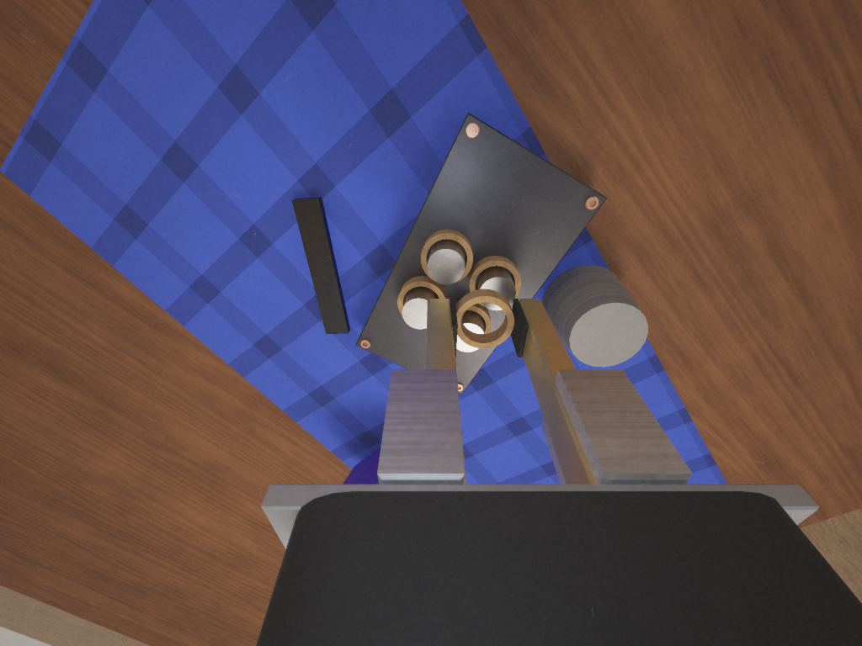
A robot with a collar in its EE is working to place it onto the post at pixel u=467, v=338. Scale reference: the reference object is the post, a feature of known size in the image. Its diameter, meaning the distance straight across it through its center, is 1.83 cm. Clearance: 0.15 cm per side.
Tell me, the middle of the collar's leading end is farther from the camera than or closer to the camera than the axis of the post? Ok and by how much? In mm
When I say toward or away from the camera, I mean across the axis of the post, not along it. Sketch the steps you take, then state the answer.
Leading end at [482, 314], post at [467, 338]
Gap along the axis ≈ 11.5 mm
Pushed straight on, it lands at [481, 304]
Its miss has a component of 31.9 px closer to the camera
Scale that way ≈ 1.68 px/mm
Offset = 31.9 / 1.68 = 19.0 mm
Final answer: 19.0 mm closer
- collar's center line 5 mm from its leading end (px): [483, 319]
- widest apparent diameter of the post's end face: 34 px
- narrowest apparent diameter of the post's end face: 29 px
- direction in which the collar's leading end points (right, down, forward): [0.08, -0.47, 0.88]
